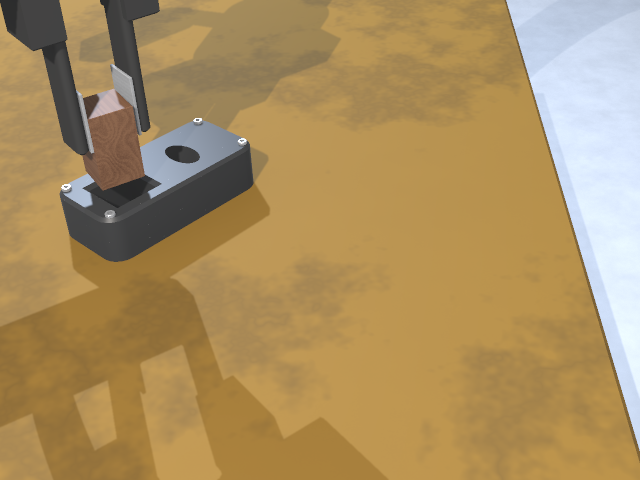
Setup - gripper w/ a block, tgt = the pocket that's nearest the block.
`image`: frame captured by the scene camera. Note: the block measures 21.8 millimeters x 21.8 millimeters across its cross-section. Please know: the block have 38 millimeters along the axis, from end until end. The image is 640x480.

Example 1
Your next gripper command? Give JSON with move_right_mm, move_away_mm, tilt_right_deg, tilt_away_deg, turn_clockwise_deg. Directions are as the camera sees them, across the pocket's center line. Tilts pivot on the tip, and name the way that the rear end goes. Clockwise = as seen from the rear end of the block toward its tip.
{"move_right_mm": 2.1, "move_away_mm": -3.2, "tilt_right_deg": 0, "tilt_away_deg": 0, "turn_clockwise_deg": -14}
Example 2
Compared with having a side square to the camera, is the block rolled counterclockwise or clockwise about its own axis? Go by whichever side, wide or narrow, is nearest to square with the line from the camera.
Counterclockwise
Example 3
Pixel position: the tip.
(115, 173)
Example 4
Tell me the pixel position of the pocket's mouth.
(122, 186)
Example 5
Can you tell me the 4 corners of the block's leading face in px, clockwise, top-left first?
(85, 171), (127, 157), (145, 176), (102, 191)
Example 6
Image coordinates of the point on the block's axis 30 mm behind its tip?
(104, 119)
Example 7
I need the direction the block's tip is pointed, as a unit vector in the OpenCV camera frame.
[0.04, 0.80, 0.59]
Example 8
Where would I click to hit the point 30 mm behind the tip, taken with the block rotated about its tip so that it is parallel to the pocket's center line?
(104, 119)
